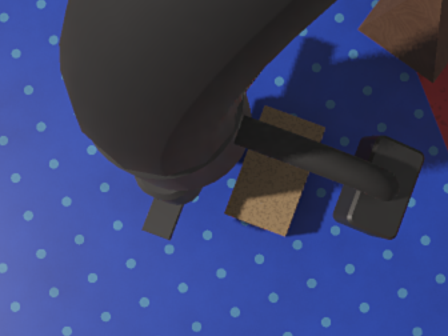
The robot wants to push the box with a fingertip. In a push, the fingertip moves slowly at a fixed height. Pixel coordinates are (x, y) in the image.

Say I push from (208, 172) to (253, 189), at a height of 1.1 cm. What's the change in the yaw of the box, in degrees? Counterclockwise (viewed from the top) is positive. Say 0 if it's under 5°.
21
